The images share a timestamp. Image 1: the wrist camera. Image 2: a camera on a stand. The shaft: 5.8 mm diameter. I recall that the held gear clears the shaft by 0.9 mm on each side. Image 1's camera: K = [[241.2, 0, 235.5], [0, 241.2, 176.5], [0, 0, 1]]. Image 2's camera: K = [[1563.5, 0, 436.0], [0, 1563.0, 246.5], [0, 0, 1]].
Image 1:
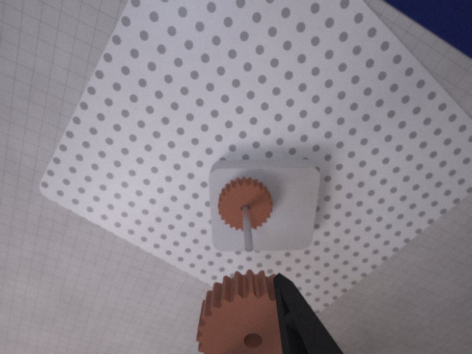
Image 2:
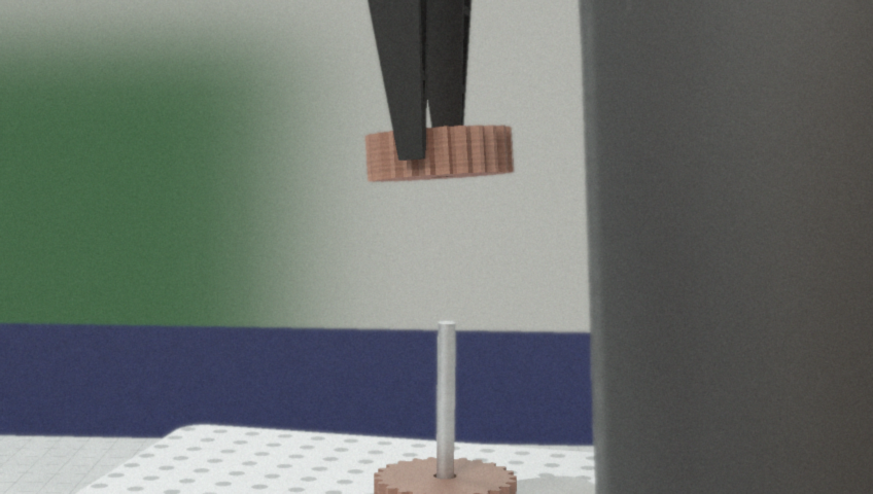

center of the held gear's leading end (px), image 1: [250, 312]
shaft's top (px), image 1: [249, 248]
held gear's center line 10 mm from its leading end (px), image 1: [252, 331]
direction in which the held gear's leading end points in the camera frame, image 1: [0.00, -0.26, 0.97]
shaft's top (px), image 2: [446, 322]
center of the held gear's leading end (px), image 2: [440, 176]
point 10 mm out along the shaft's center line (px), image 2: [447, 291]
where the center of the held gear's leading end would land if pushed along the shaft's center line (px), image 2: [439, 322]
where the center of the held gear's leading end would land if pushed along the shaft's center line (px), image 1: [246, 246]
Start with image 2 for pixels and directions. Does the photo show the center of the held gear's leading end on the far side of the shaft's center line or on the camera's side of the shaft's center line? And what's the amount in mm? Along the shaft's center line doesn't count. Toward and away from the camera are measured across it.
0.5 mm to the far side
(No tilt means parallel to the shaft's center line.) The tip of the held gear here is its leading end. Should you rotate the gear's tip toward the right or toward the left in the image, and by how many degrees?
Toward the left, 4°
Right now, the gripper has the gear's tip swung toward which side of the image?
Right
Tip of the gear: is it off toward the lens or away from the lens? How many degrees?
Toward the lens, 7°
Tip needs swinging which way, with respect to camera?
Away from the camera.
